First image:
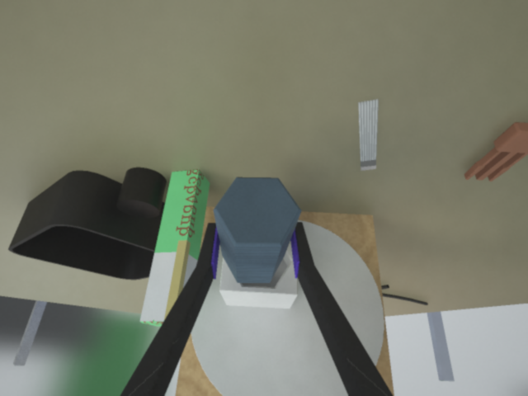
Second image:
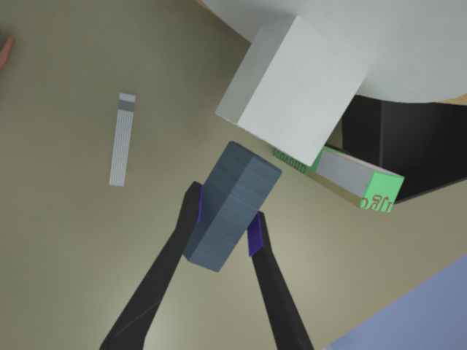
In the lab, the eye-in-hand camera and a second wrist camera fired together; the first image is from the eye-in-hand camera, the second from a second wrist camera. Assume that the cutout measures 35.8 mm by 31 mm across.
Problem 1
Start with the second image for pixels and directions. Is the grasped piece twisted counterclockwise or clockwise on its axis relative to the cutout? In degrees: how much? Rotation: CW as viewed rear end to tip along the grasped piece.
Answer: Counterclockwise, 4 degrees

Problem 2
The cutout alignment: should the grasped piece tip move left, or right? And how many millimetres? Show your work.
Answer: Tip at x=258, y=156, cutout at x=259, y=138
Gap along the axis ≈ 8.2 mm
Pushed straight in, it lands at x=266, y=142
Its miss has a component of 7.5 px right
Scale that way ≈ 1.96 px/mm
Offset = 7.5 / 1.96 = 3.8 mm
Final answer: Left, 3.8 mm

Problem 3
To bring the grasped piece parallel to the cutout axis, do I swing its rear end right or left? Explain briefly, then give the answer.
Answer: Tip at x=258, y=156
50 mm back along its center line: x=208, y=235
If it were straight, that would be at x=211, y=236
The difference has a component of 3.1 px left
At about 1.85 px/mm, that's 3.1 / 1.85 = 1.7 mm
Its rear end leans asin(1.7 / 50) = 2° that way, so its tip points right
Final answer: Right
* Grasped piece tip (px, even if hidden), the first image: x=253, y=256
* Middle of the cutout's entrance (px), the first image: x=260, y=259
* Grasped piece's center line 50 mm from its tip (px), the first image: x=256, y=220
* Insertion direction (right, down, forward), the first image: [-0.02, 0.46, 0.89]
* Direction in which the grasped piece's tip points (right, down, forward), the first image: [-0.06, 0.46, 0.89]
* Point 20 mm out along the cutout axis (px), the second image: x=240, y=172
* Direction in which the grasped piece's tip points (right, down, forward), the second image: [0.52, -0.84, -0.13]
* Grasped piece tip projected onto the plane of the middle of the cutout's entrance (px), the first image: x=253, y=260
